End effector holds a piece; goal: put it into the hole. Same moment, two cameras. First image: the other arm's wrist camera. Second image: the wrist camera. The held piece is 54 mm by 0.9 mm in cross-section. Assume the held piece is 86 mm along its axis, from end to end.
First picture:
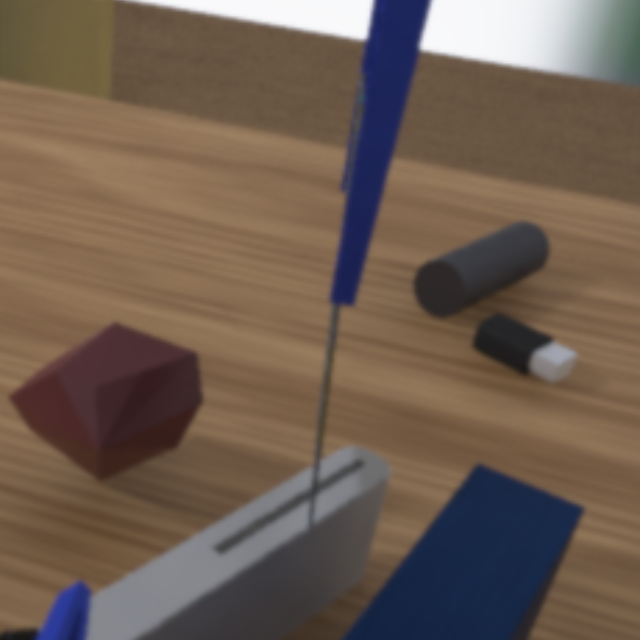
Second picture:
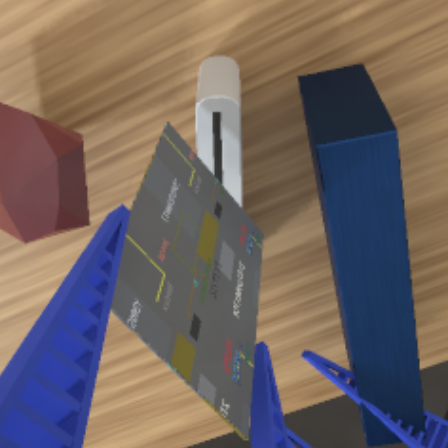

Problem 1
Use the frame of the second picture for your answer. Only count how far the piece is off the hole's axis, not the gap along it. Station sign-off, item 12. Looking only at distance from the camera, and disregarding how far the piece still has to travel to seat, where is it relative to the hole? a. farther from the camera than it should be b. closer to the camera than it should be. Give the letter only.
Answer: b

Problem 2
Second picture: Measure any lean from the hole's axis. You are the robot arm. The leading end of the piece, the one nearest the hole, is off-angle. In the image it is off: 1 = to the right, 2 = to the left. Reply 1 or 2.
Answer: 1

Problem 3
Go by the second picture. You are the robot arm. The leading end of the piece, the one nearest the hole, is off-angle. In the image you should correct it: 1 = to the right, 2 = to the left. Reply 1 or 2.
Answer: 2

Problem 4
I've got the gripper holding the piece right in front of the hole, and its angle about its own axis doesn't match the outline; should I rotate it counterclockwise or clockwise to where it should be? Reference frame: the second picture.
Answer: Rotate it 36° clockwise.

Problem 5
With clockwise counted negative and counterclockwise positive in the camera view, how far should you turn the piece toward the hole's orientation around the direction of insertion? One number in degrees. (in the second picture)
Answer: -36°
